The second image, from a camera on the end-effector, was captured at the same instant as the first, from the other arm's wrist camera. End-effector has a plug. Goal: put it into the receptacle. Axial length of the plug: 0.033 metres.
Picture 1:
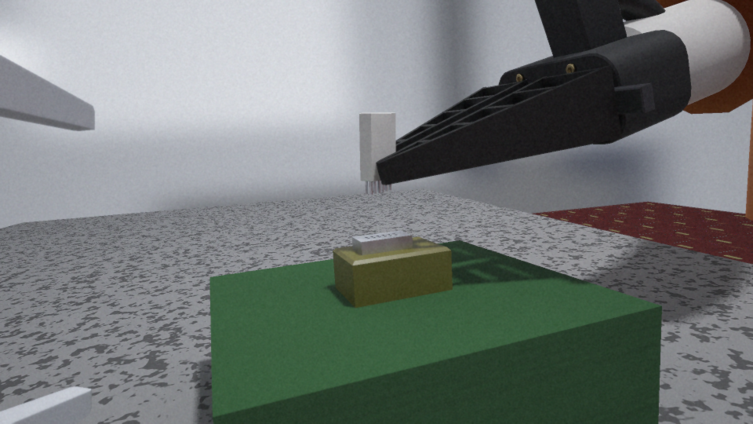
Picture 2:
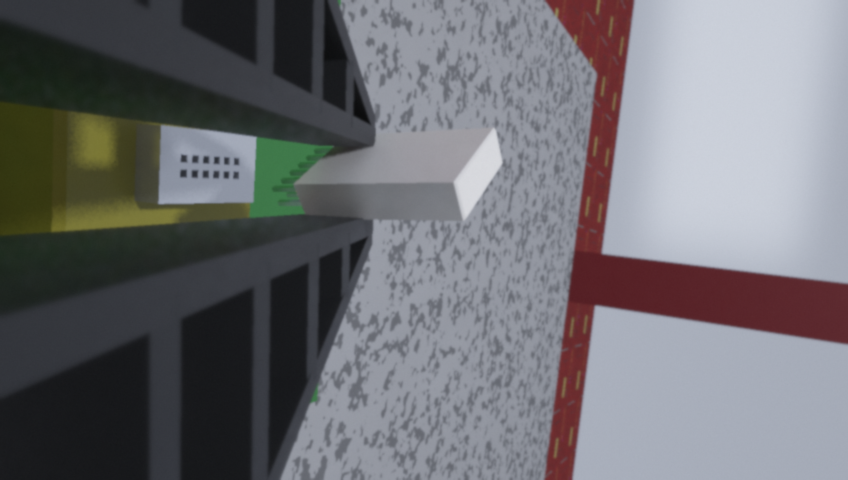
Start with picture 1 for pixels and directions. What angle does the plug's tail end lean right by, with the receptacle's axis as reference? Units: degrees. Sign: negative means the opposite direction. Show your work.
Tip at (378, 192)
30 mm back along its center line: (377, 119)
If it were straight, that would be at (374, 119)
The difference has a component of 3.6 px right
At about 2.44 px/mm, that's 3.6 / 2.44 = 1.5 mm
Its tail end leans asin(1.5 / 30) = 3° that way, so its tip points left
Answer: 3
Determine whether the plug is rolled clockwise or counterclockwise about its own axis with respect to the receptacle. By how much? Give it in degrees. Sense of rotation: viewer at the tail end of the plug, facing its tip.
counterclockwise, 31°
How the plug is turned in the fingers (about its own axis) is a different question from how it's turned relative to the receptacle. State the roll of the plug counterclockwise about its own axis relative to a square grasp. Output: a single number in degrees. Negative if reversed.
31
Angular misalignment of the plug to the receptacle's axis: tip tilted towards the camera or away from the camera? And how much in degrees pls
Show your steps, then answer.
If it were straight, the plug would be seen about 84° from end-on
It's seen about 80° from end-on
Its tail end leans 84 - 80 = 4° towards the camera, so its tip points away from the camera
Answer: away, 4°
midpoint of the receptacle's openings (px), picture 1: (381, 236)
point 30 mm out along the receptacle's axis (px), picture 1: (377, 165)
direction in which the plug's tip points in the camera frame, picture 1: [0.01, 0.98, 0.22]
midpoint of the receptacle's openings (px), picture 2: (211, 167)
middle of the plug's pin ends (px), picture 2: (298, 175)
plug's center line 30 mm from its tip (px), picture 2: (464, 172)
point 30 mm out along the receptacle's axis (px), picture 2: (354, 179)
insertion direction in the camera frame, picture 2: [-0.89, -0.11, 0.44]
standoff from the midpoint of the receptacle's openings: 18.9 mm
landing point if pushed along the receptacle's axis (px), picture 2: (211, 168)
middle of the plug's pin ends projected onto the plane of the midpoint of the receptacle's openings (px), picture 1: (381, 236)
